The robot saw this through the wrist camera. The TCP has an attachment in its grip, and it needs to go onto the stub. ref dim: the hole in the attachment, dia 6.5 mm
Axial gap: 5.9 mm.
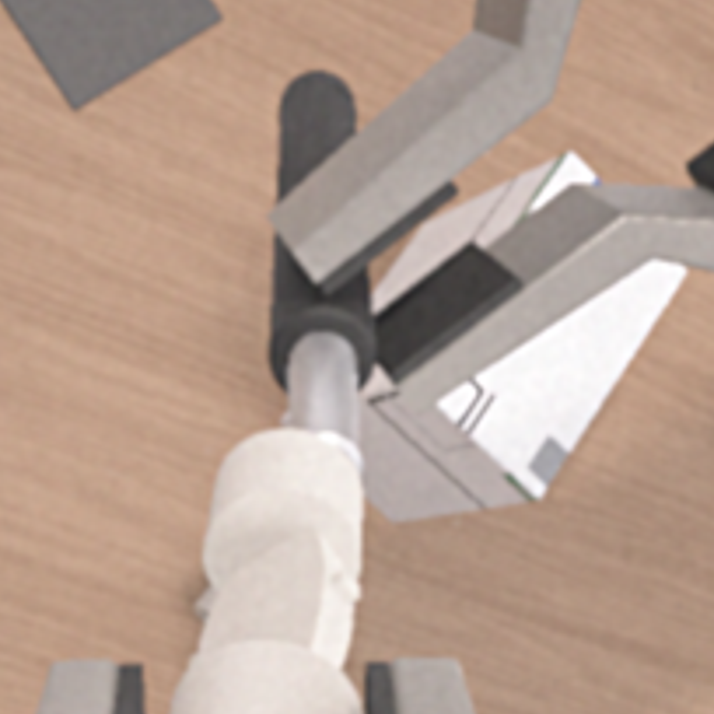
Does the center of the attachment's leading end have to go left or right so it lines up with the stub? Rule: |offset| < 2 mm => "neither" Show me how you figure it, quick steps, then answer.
Leading end at [288, 493], stub at [324, 470]
Gap along the axis ≈ 5.9 mm
Pushed straight on, it lands at [288, 458]
Its miss has a component of 35.6 px left
Scale that way ≈ 12.06 px/mm
Offset = 35.6 / 12.06 = 3.0 mm
=> right
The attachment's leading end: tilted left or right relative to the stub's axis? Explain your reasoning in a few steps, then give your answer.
Leading end at [288, 493]
20 mm back along its center line: [274, 634]
If it were straight, that would be at [285, 636]
The difference has a component of 10.7 px left
At about 14.54 px/mm, that's 10.7 / 14.54 = 0.7 mm
Its back end leans asin(0.7 / 20) = 2° that way, so its leading end points right
=> right
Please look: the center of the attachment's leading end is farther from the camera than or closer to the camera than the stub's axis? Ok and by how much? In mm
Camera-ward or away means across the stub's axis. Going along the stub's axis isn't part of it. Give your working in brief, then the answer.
Leading end at [288, 493], stub at [324, 470]
Gap along the axis ≈ 5.9 mm
Pushed straight on, it lands at [288, 458]
Its miss has a component of 11.7 px closer to the camera
Scale that way ≈ 10.61 px/mm
Offset = 11.7 / 10.61 = 1.1 mm
=> closer, 1.1 mm
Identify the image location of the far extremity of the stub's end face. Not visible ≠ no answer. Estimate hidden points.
[324, 496]
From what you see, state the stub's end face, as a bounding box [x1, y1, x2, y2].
[294, 443, 355, 496]
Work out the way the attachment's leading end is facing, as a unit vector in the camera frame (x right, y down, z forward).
[0.05, -0.50, 0.87]
